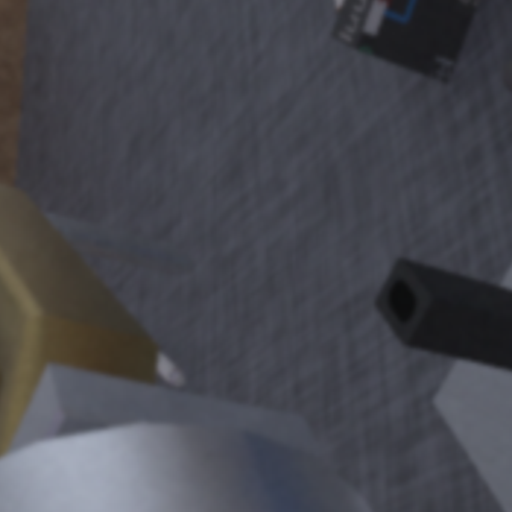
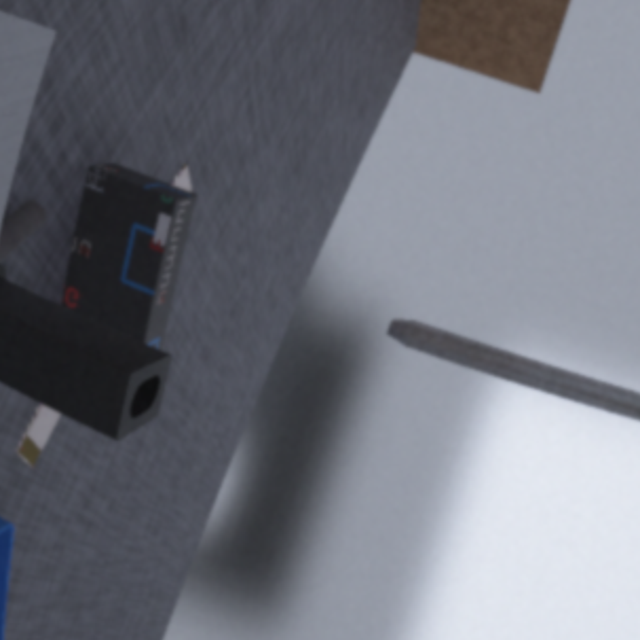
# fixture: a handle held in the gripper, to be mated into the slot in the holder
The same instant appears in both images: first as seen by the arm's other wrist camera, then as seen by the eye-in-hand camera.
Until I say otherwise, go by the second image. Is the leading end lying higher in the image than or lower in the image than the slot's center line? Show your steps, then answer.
Leading end at (390, 326), slot at (145, 396)
Gap along the axis ≈ 30.0 mm
Pushed straight in, it lands at (237, 270)
Its miss has a component of 150.8 px up in the image
Scale that way ≈ 5.93 px/mm
Offset = 150.8 / 5.93 = 25.4 mm
Final answer: Higher

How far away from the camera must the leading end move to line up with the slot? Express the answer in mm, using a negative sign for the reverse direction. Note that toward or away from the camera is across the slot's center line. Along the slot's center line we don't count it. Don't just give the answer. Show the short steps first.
The second image: leading end at (390, 326), slot at (145, 396)
The first image: leading end at (189, 264), slot at (401, 300)
Let g be the gap along the axis, d the offset away from the second image's camera, and s the offset downward in the second image
s ≈ -25.4 mm
In the second image it looks 35.1 mm out along the axis: 0.94 g + 0.34 d + 0.04 s = 35.1
In the first image it looks 3.8 mm across the axis (down is positive): -0.66 d - 0.75 s = 3.8
Solving: g = 30.1 mm, d = 23.1 mm
Final answer: -23.1

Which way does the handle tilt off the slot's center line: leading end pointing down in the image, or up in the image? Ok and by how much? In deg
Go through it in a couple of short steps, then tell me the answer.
Leading end at (390, 326)
30 mm back along its center line: (550, 379)
If it were straight, that would be at (550, 379)
The difference has a component of 0.0 px up in the image
At about 5.57 px/mm, that's 0.0 / 5.57 = 0.0 mm
Its rear end leans asin(0.0 / 30) = 0° that way
Final answer: 0°
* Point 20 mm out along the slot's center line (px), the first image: (317, 278)
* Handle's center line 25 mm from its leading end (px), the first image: (78, 236)
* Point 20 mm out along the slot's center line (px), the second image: (263, 445)
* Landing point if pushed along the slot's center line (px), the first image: (308, 294)
